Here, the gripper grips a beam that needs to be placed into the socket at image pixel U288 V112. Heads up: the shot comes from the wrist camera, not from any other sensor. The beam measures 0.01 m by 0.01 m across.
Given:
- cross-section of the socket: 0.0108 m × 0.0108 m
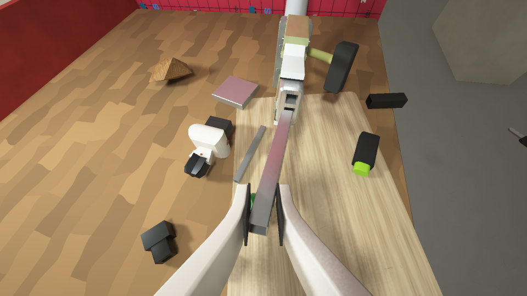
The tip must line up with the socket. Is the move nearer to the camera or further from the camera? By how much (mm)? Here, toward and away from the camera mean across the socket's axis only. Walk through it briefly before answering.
Tip at [287, 115], socket at [288, 112]
Gap along the axis ≈ 19.0 mm
Pushed straight in, it lands at [288, 102]
Its miss has a component of 9.5 px nearer to the camera
Scale that way ≈ 0.82 px/mm
Offset = 9.5 / 0.82 = 11.6 mm
Final answer: further, 11.6 mm

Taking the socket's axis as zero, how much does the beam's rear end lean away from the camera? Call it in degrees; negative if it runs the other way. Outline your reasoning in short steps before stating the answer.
Tip at [287, 115]
50 mm back along its center line: [277, 150]
If it were straight, that would be at [283, 159]
The difference has a component of 7.1 px nearer to the camera
At about 0.86 px/mm, that's 7.1 / 0.86 = 8.3 mm
Its rear end leans asin(8.3 / 50) = 10° that way, so its tip points further from the camera
Final answer: -10

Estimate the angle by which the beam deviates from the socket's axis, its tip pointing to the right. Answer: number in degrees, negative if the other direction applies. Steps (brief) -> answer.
Tip at [287, 115]
50 mm back along its center line: [277, 150]
If it were straight, that would be at [283, 159]
The difference has a component of 5.8 px to the left
At about 1.39 px/mm, that's 5.8 / 1.39 = 4.2 mm
Its rear end leans asin(4.2 / 50) = 5° that way, so its tip points to the right
Final answer: +5
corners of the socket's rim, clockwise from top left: [284, 107], [295, 108], [293, 116], [282, 115]
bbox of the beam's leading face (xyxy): [281, 109, 293, 120]
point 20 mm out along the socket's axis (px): [287, 125]
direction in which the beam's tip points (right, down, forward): [0.22, -0.63, 0.74]
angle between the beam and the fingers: 23°
